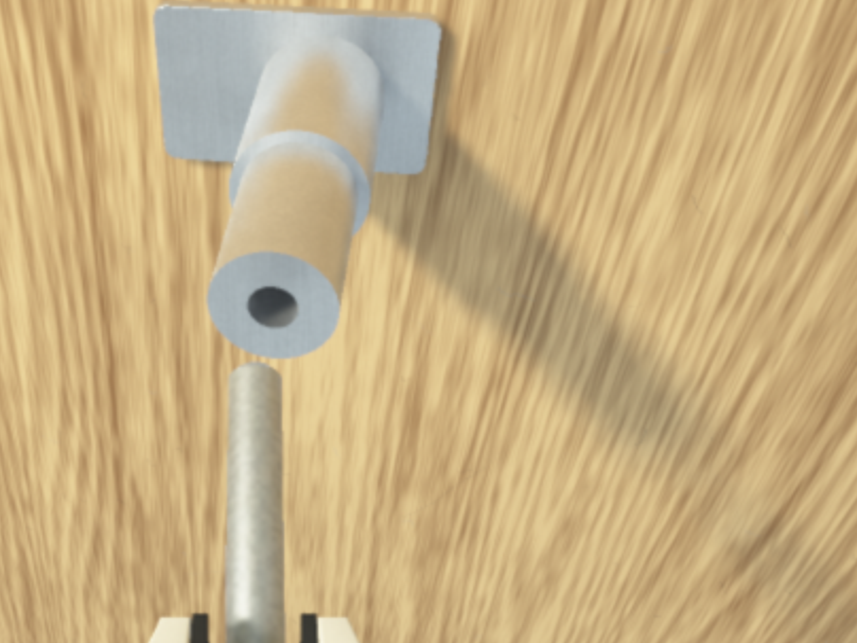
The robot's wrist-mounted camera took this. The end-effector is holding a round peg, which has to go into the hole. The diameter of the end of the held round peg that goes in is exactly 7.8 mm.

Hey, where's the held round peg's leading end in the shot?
(255, 370)
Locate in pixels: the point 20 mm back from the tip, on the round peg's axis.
(255, 498)
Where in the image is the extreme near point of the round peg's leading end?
(258, 361)
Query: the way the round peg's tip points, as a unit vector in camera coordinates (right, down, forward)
[0.00, -0.92, 0.40]
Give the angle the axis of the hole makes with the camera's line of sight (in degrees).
39 degrees
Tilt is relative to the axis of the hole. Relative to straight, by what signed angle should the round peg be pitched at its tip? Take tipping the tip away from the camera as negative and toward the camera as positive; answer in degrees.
-17°
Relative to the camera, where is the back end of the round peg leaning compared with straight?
Away from the camera
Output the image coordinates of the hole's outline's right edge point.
(298, 313)
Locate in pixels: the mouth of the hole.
(272, 307)
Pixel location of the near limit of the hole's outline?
(277, 287)
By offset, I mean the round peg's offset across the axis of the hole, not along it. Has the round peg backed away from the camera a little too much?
Yes
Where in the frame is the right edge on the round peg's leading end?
(272, 371)
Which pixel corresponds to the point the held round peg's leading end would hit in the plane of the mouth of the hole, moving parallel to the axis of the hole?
(269, 310)
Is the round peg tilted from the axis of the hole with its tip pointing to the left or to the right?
left
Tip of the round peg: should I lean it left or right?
Right.
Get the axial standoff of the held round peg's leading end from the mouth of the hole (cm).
1.4 cm
